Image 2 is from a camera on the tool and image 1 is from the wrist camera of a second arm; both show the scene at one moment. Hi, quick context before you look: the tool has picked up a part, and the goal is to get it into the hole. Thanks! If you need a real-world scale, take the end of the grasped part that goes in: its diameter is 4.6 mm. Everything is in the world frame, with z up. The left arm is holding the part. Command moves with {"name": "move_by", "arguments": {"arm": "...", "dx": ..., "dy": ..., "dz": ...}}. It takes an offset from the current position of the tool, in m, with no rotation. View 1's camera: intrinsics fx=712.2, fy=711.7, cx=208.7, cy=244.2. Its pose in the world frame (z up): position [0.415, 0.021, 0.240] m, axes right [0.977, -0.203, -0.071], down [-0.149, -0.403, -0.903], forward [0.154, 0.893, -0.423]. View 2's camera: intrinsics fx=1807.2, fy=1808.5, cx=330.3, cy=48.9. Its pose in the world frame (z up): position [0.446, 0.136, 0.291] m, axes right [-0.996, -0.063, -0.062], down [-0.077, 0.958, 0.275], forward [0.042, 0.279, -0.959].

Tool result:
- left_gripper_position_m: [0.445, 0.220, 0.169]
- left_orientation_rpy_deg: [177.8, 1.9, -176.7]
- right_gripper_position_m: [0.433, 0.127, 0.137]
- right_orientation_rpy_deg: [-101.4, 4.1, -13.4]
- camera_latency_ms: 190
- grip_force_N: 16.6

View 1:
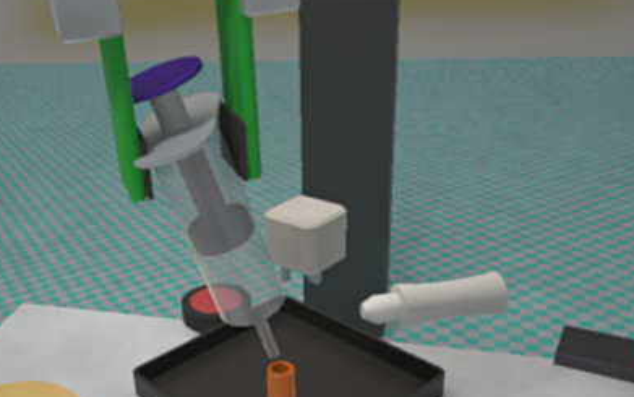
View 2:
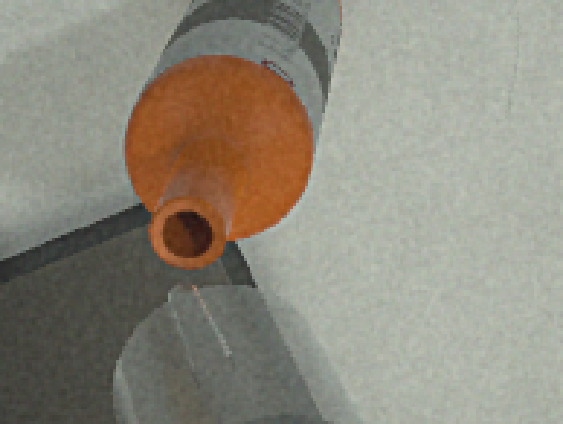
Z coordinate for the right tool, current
0.137 m

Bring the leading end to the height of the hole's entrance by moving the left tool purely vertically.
{"name": "move_by", "arguments": {"arm": "left", "dx": 0.000, "dy": 0.000, "dz": -0.001}}
